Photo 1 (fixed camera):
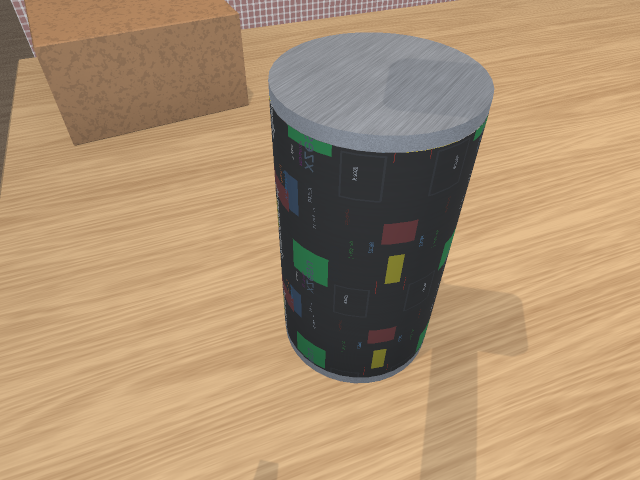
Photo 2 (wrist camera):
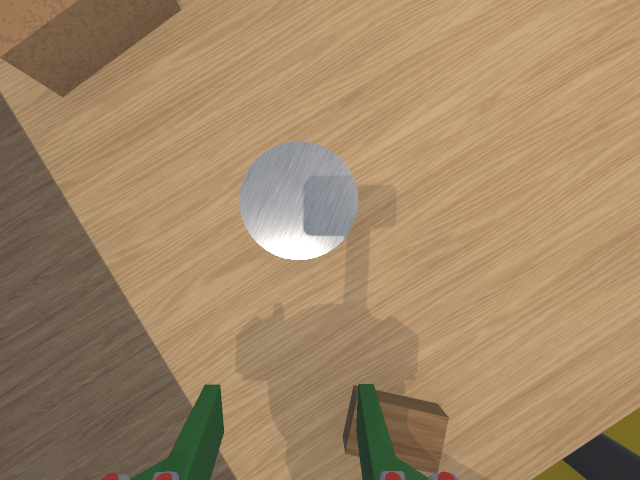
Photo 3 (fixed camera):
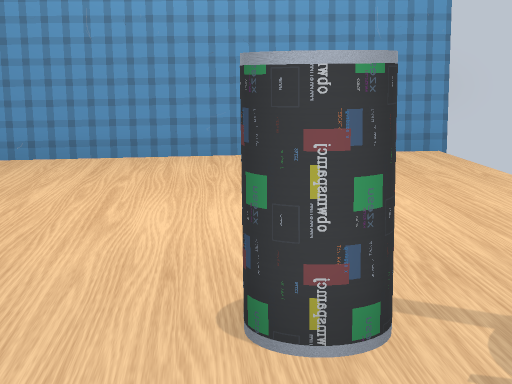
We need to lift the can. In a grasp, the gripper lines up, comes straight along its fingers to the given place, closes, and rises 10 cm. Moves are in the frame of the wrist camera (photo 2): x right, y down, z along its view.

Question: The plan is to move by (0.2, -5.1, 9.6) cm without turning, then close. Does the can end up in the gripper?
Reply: No.

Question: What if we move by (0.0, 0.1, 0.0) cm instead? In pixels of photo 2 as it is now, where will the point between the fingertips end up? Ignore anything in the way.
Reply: (289, 410)

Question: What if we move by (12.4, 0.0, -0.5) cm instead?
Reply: (608, 414)

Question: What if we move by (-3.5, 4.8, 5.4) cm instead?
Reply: (232, 453)

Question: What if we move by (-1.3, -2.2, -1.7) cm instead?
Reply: (251, 367)
